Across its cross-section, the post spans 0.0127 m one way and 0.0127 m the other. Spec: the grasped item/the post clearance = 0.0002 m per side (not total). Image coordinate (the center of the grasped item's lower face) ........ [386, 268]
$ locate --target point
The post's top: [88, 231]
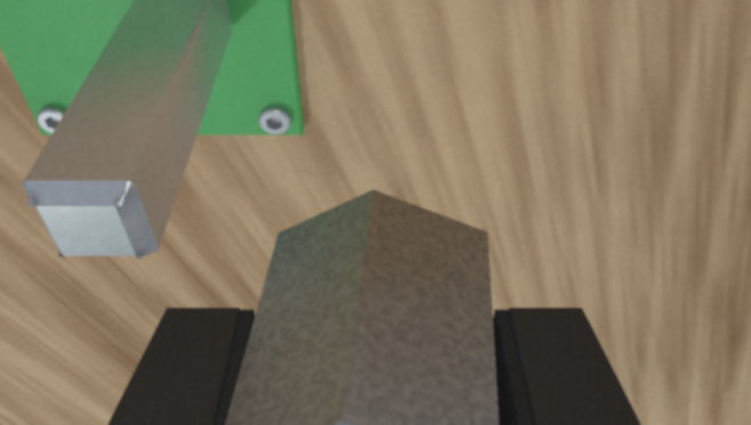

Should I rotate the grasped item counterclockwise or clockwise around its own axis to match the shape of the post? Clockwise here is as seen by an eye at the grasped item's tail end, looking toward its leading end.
clockwise

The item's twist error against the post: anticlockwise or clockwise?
The twist error is anticlockwise.

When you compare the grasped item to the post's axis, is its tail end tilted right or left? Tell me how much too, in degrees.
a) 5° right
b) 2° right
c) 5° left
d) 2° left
c

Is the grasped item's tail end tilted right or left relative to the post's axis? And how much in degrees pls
left, 5°
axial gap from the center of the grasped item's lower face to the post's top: 3.0 mm
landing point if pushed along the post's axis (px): [386, 247]
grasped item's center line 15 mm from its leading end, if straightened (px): [388, 394]
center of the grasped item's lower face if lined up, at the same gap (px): [78, 252]
